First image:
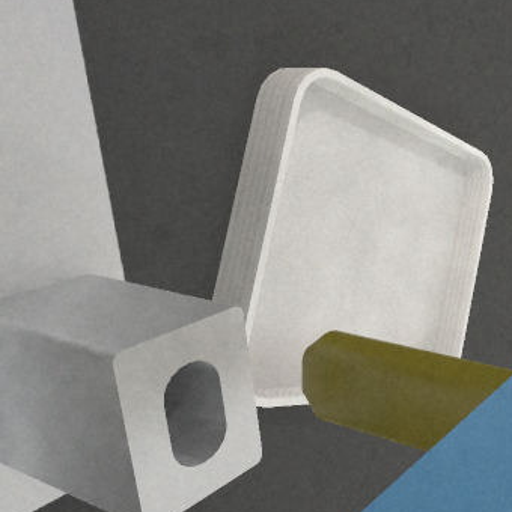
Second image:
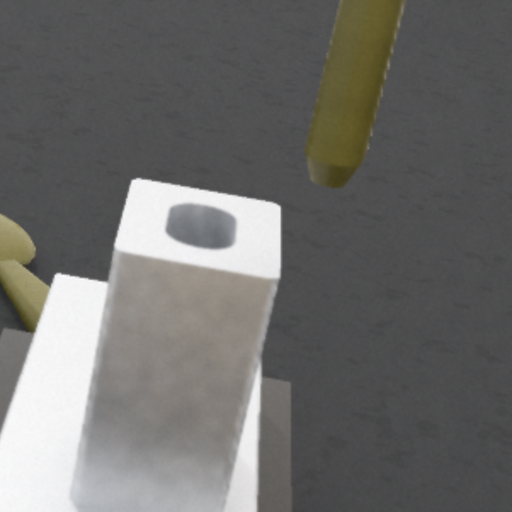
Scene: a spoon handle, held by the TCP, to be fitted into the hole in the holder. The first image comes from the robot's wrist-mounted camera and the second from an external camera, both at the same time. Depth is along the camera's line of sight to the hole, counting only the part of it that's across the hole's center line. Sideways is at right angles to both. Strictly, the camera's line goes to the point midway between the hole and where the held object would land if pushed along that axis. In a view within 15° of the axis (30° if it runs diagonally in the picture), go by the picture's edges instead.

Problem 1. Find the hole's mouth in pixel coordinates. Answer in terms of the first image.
(196,413)
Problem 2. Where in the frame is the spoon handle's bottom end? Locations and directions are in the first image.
(312,370)
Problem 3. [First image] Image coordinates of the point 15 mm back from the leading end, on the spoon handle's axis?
(383,388)
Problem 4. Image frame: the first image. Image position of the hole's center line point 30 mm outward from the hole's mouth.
(345,463)
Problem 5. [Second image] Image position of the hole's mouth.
(201,225)
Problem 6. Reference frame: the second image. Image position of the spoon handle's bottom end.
(329,176)
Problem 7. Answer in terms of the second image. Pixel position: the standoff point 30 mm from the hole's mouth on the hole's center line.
(247,6)
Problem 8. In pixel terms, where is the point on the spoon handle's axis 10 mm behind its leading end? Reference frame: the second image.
(347,104)
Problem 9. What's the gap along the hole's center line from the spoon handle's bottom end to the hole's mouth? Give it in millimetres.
9 mm
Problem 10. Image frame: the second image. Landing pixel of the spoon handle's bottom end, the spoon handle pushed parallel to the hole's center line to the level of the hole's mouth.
(314,239)
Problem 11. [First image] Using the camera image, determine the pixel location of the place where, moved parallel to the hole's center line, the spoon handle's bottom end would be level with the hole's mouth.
(273,359)
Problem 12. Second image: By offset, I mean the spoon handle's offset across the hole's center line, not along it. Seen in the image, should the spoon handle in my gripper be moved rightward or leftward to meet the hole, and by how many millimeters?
Leftward, 15 mm
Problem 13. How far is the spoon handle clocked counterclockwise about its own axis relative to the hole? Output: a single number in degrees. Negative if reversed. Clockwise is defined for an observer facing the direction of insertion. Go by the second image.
-8.3
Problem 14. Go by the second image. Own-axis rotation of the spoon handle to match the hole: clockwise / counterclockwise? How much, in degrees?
8.3° counterclockwise
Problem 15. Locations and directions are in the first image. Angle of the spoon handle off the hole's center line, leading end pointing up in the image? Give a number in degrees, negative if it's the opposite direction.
0.0
